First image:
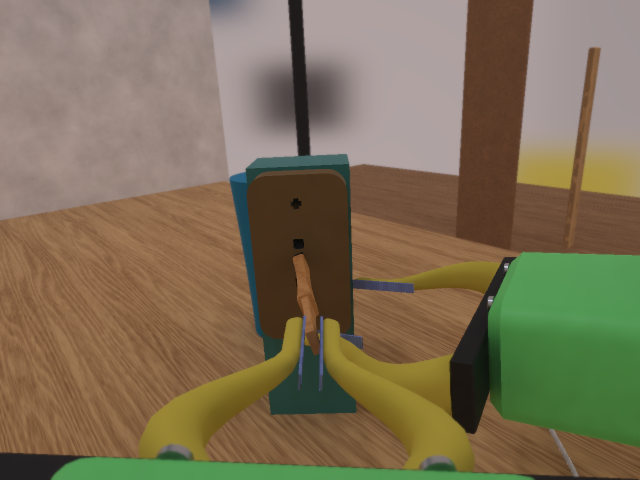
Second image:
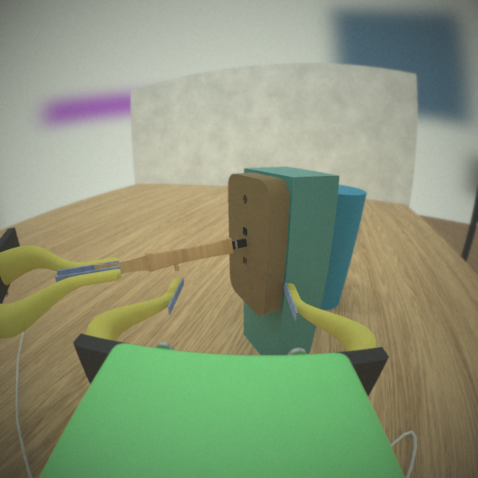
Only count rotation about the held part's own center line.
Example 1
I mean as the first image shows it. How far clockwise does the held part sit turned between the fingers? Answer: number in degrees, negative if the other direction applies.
-24

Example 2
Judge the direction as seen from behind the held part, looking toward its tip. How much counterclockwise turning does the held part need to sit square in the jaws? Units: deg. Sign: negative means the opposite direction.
-24

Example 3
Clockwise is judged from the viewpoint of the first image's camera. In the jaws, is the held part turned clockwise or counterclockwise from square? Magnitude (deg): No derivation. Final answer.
24° counterclockwise

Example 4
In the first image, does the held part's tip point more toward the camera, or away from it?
away

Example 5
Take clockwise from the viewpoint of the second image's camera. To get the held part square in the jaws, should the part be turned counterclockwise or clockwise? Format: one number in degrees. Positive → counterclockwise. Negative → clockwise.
-24
